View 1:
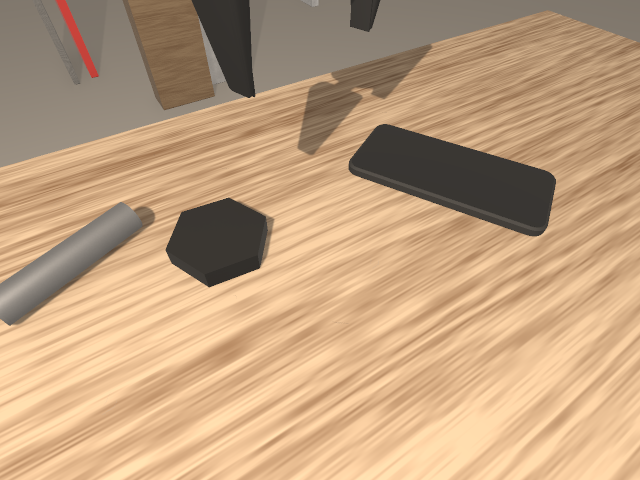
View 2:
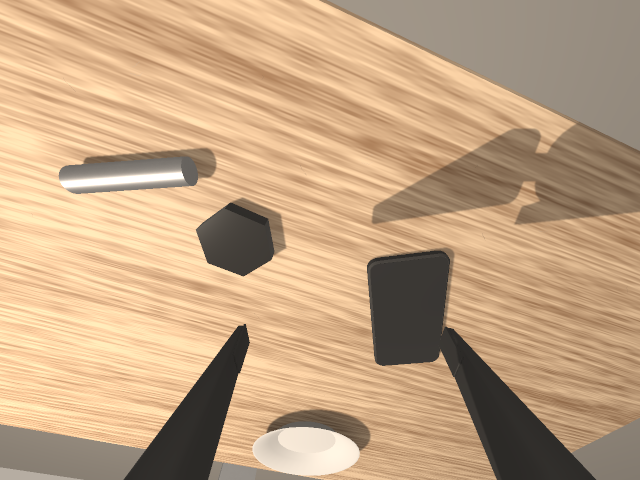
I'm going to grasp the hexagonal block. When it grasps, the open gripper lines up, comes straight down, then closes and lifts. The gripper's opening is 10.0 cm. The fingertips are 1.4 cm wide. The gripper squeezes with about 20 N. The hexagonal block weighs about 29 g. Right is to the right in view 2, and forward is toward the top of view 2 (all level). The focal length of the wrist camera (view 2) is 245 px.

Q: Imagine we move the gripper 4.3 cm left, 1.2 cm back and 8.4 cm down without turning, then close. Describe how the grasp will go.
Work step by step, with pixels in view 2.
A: Open fingertips: (227, 261) and (345, 262)
Their height above the table: 0.8 cm
Way in: a finger hits the hexagonal block at (223, 257).
Answer: A finger hits the hexagonal block on the way in.
